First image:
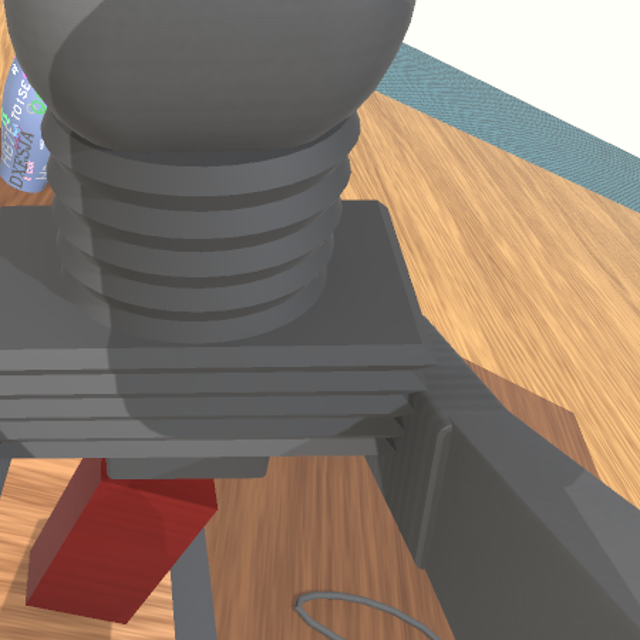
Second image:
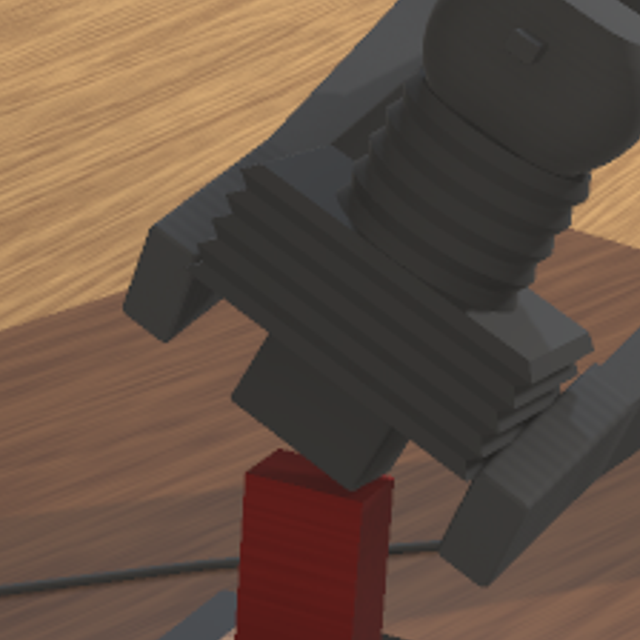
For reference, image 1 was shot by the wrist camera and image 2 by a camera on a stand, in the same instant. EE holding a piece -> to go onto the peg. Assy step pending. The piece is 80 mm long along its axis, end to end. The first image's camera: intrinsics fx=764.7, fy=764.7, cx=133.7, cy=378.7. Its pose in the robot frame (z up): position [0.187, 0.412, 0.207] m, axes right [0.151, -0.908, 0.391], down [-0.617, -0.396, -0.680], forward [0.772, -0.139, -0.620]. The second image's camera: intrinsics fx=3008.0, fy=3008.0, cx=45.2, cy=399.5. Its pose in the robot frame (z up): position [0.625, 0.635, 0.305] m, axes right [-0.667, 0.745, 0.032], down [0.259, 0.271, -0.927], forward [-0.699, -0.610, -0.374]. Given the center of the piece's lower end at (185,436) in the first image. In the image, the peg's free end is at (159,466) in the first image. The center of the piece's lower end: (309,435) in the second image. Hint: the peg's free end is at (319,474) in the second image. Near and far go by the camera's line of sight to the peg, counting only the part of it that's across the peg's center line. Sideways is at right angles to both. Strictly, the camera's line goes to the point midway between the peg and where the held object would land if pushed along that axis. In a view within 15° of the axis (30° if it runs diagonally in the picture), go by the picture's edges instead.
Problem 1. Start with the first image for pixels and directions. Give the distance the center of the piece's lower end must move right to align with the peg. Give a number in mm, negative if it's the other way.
-1
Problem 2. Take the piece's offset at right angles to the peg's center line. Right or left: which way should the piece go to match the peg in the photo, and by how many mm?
Left, 1 mm
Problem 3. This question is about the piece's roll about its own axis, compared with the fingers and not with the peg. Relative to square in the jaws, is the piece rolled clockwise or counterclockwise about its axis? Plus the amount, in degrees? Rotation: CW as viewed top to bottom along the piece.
0°
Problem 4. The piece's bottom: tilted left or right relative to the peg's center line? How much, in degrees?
right, 18°
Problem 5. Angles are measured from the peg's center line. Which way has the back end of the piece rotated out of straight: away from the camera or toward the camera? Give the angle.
Toward the camera, 19°
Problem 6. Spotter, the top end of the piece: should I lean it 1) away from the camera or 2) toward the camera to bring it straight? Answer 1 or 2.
1
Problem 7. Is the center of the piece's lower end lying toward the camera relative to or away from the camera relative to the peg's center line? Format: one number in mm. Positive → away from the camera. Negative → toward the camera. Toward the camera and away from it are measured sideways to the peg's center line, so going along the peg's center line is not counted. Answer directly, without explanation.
2
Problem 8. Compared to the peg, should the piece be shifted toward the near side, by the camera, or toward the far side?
Toward the near side, 2 mm.
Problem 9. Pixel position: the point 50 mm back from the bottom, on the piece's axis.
(197,169)
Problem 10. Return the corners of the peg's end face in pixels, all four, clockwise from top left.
(101,424), (210,454), (218,509), (101,480)
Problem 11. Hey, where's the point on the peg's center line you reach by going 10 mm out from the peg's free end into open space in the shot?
(185,427)
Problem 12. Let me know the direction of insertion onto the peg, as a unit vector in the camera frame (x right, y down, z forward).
[-0.39, 0.68, 0.62]
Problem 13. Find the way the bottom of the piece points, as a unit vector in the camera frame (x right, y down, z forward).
[0.03, 0.63, 0.77]
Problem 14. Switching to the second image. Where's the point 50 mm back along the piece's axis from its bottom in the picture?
(476,169)
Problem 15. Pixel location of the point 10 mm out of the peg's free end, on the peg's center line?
(324,415)
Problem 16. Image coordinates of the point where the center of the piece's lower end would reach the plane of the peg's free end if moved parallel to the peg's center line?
(306,475)
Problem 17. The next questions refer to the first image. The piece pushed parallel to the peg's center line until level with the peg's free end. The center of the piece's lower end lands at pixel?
(167,462)
